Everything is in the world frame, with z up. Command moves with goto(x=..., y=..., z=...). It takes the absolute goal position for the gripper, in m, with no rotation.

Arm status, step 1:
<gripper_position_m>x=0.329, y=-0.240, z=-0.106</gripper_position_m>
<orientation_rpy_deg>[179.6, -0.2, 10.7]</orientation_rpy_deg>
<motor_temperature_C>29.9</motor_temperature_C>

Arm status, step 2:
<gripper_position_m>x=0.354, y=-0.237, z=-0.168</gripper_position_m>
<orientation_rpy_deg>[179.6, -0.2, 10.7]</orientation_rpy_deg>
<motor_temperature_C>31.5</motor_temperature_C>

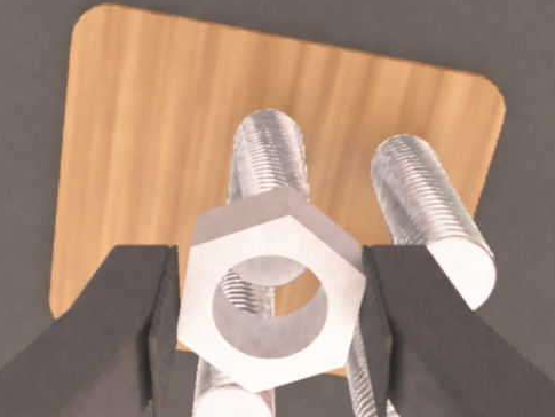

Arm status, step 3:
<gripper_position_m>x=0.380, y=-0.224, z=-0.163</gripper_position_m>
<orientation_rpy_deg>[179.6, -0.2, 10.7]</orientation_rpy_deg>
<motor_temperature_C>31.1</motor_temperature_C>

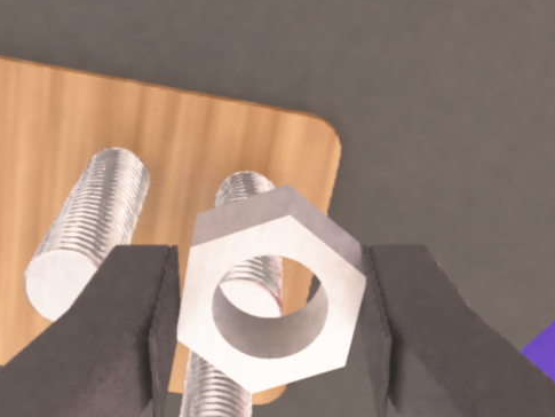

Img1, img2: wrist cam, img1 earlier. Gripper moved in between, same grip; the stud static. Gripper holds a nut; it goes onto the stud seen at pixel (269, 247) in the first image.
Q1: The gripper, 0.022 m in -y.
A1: goto(x=0.380, y=-0.246, z=-0.163)
